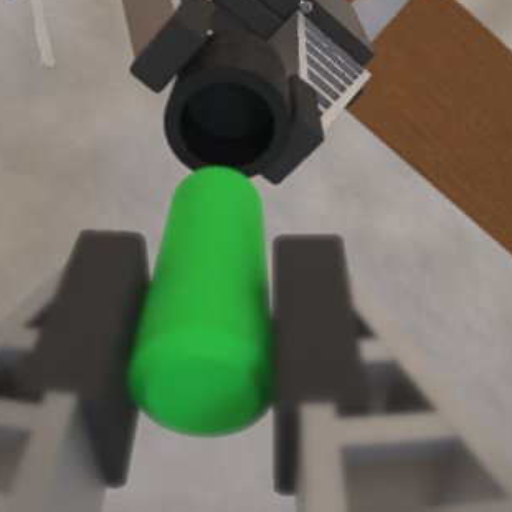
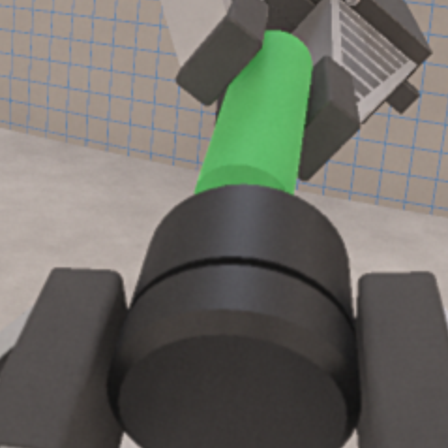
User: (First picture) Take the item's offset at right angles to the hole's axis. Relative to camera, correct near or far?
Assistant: Near
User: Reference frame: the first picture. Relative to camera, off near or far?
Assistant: Far
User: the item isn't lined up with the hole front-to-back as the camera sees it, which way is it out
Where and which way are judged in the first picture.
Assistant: back, away from the camera
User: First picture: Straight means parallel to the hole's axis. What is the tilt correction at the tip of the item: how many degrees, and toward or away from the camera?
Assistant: 9.7° toward the camera
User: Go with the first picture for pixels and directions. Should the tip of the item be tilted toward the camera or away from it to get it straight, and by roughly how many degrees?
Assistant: Toward the camera, 9.7°
